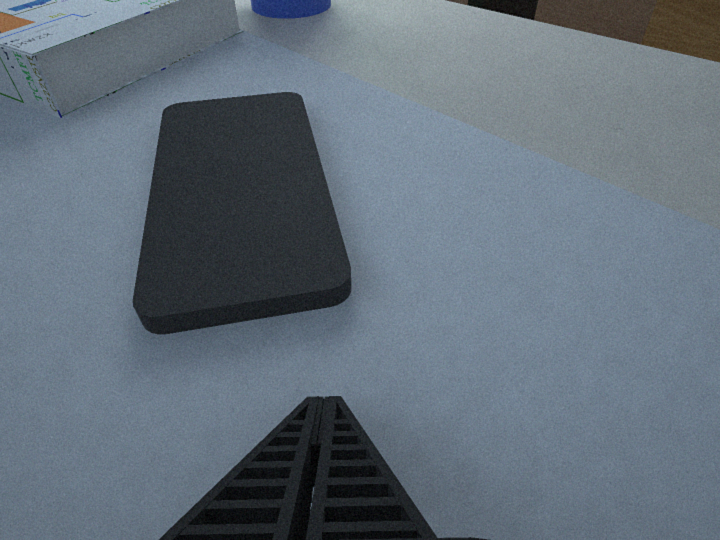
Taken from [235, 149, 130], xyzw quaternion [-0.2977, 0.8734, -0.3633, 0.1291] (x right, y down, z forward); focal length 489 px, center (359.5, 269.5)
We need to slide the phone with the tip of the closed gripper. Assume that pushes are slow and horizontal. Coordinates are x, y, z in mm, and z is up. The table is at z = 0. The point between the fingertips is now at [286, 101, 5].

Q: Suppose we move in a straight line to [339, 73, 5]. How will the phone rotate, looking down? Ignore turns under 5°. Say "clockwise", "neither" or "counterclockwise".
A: neither
